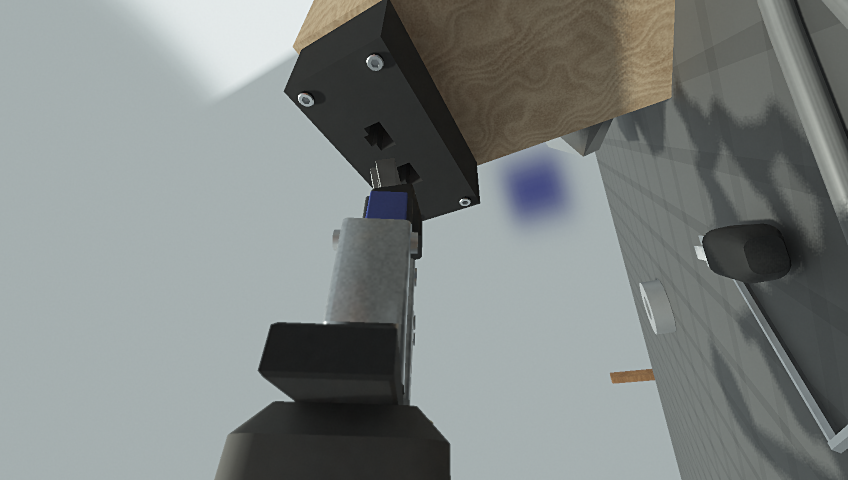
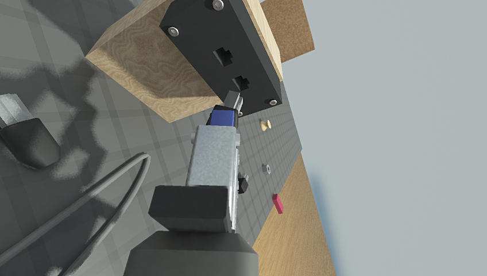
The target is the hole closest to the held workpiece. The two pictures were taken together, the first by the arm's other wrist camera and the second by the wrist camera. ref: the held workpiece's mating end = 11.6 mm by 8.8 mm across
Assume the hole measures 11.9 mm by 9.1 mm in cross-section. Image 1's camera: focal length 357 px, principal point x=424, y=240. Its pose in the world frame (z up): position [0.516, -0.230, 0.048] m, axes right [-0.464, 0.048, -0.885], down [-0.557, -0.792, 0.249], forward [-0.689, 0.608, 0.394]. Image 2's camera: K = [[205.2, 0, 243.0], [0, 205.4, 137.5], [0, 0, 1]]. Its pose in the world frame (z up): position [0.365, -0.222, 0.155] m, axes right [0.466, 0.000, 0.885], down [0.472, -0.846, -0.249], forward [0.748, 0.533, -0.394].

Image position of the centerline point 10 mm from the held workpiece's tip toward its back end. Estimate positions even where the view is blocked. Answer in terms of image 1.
x=390, y=190

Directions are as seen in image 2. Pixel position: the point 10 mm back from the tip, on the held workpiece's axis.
x=229, y=109

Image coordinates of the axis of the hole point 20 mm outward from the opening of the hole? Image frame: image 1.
x=374, y=173

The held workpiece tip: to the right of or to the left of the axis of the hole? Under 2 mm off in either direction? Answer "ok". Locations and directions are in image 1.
right

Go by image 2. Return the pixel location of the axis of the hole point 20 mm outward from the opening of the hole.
x=239, y=105

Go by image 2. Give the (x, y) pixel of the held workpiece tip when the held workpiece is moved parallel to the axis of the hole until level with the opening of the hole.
x=235, y=81

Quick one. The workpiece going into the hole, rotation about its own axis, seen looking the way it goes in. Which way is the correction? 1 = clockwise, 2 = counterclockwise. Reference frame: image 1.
2

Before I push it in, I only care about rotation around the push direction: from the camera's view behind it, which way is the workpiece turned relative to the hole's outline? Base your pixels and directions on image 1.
Clockwise

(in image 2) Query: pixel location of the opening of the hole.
x=240, y=83

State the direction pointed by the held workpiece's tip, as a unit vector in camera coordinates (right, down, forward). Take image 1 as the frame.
[-0.22, -0.80, 0.56]

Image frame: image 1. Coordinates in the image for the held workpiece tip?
x=385, y=170

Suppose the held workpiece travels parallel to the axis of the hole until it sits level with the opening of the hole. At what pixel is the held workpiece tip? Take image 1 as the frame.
x=389, y=141

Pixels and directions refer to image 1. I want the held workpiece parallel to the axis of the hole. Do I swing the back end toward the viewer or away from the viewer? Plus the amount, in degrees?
away, 3 degrees

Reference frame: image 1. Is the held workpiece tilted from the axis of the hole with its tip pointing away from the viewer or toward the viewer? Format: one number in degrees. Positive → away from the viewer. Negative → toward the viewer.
3

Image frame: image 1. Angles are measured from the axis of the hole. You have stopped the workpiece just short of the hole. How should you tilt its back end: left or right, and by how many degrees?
Left, 14°

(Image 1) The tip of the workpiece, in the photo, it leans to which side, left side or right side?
left

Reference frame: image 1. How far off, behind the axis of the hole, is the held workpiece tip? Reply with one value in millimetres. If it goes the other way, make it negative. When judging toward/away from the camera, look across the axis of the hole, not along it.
1.4

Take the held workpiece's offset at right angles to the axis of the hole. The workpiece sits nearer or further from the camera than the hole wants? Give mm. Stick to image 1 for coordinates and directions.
Further, 1.4 mm.

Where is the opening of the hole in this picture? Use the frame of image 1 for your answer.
x=380, y=136

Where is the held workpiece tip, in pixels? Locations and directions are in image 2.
x=234, y=98
